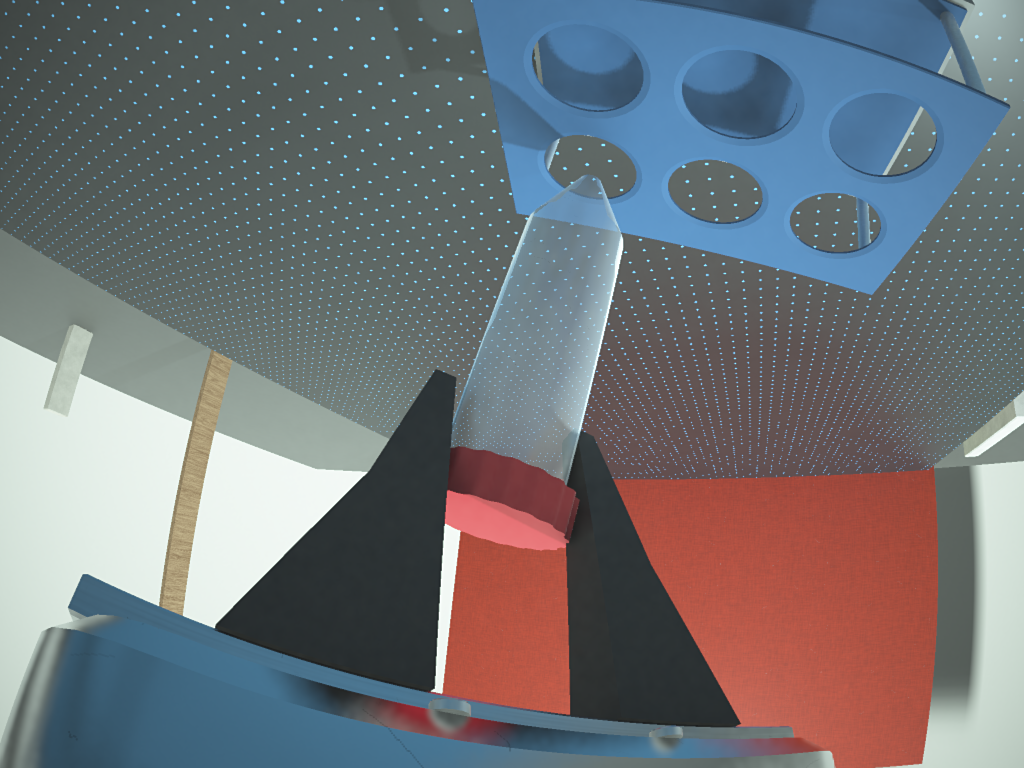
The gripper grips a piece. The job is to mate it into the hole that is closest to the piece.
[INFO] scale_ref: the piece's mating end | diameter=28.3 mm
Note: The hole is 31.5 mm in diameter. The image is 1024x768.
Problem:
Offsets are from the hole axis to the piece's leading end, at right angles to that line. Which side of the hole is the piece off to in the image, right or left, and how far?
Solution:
Right, 1 mm

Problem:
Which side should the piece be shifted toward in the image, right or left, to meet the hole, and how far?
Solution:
Left, 1 mm

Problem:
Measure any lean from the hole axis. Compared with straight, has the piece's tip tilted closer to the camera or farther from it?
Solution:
Farther from the camera.

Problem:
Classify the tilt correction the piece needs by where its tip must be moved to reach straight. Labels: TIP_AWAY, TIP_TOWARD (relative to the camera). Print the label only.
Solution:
TIP_TOWARD

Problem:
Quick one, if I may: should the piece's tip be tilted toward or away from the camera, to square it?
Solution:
Toward

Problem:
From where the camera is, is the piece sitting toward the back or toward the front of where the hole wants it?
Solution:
front

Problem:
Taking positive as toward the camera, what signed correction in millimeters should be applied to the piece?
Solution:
-5 mm

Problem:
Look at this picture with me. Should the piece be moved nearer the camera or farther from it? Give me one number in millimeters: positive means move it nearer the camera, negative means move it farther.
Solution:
-5 mm
